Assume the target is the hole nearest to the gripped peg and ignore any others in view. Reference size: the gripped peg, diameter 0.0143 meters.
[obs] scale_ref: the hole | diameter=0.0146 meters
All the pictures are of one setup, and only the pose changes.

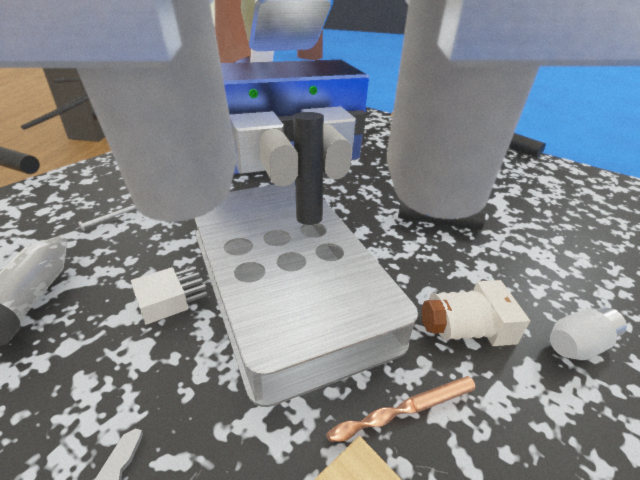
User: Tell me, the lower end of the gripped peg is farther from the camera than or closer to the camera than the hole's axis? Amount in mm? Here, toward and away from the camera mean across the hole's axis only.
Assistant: Farther, 2.2 mm

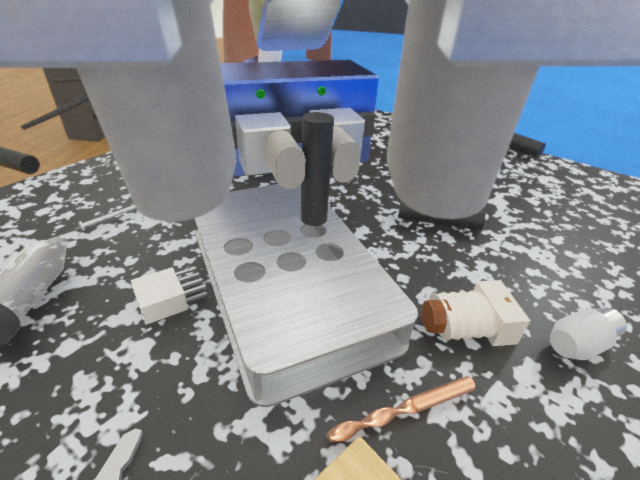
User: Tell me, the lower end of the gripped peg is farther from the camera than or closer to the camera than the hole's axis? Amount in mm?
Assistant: 0.0 mm

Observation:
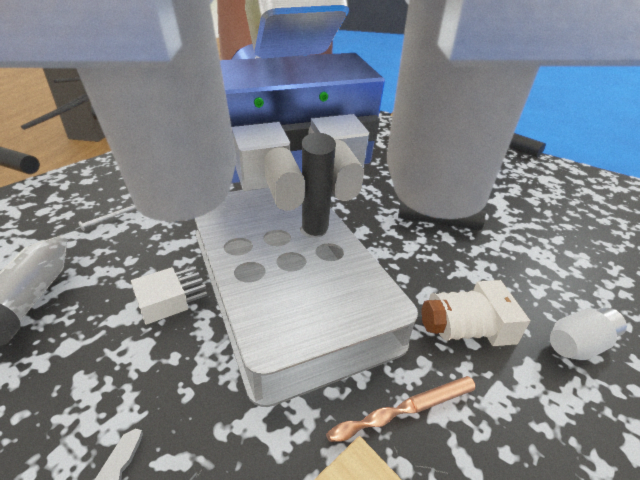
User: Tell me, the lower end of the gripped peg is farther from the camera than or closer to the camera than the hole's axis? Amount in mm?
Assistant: Closer, 2.4 mm

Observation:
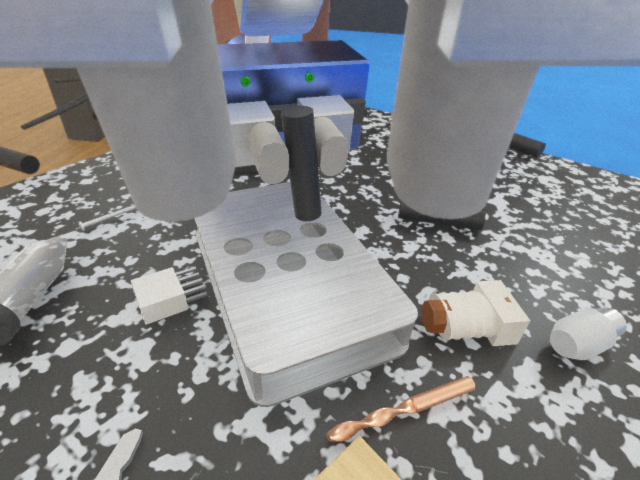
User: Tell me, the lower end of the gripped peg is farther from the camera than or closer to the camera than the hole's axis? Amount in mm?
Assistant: Closer, 0.8 mm

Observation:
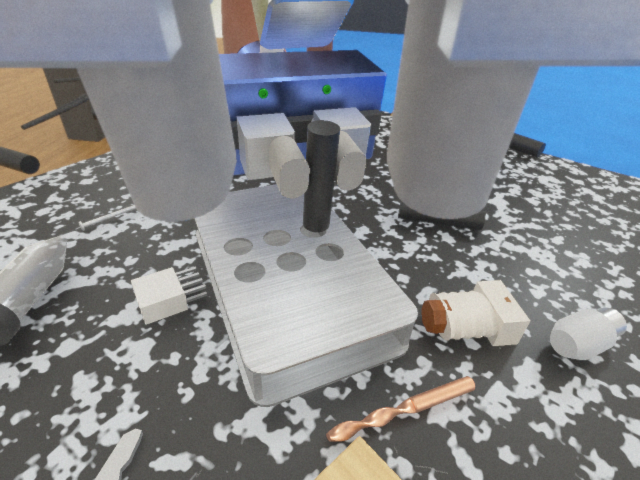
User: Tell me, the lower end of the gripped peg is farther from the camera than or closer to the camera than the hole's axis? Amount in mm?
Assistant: Closer, 3.2 mm

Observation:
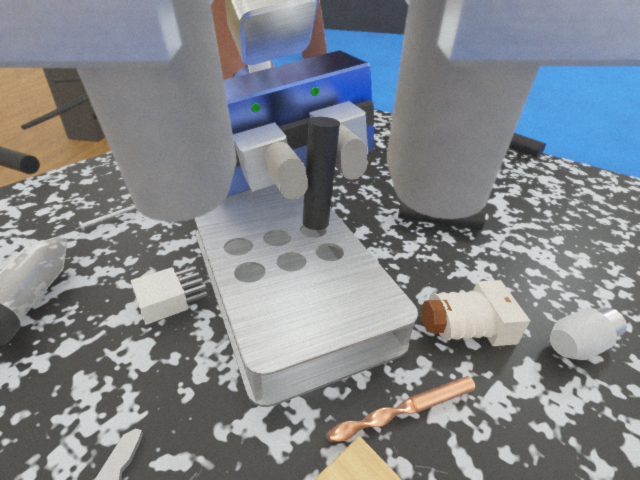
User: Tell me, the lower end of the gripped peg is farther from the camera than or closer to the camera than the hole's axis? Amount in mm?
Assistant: Closer, 1.2 mm

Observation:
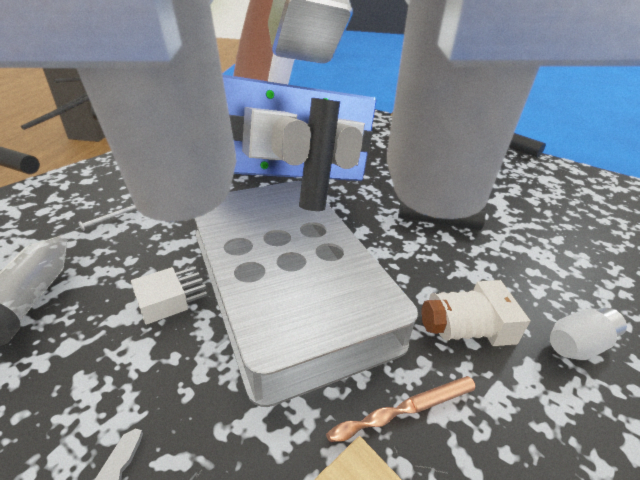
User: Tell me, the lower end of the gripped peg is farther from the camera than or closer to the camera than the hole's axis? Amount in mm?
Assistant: Farther, 3.0 mm

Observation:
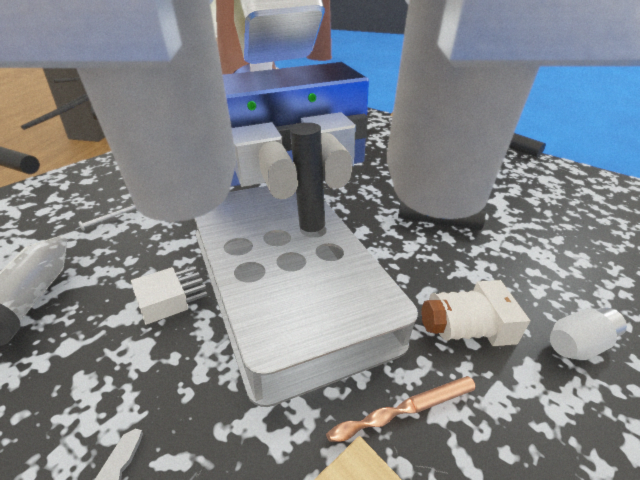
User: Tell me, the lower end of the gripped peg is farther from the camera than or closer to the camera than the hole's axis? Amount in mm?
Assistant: Farther, 2.0 mm
